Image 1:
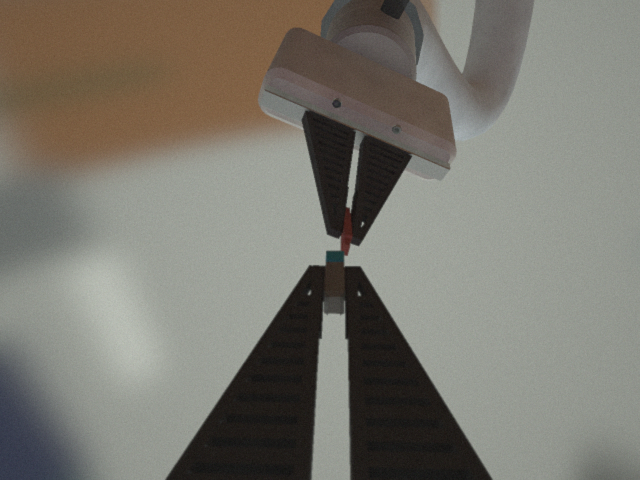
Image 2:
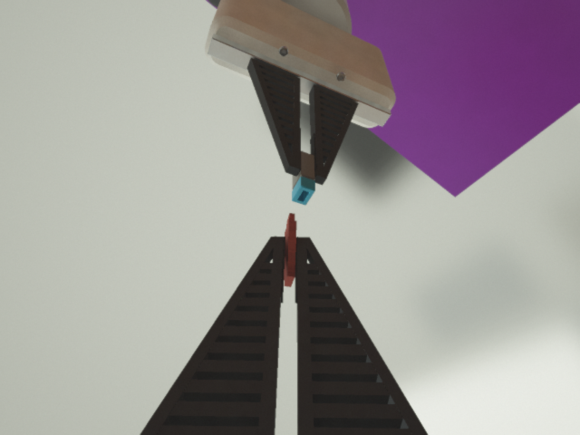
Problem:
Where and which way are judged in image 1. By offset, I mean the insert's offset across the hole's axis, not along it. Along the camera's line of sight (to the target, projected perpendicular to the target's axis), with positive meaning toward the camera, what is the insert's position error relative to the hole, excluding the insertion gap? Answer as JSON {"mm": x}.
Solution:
{"mm": -2.7}
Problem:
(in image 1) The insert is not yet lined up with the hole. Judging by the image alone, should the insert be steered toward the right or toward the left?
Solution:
Toward the left
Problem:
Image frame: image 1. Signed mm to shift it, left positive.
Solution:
4.2 mm
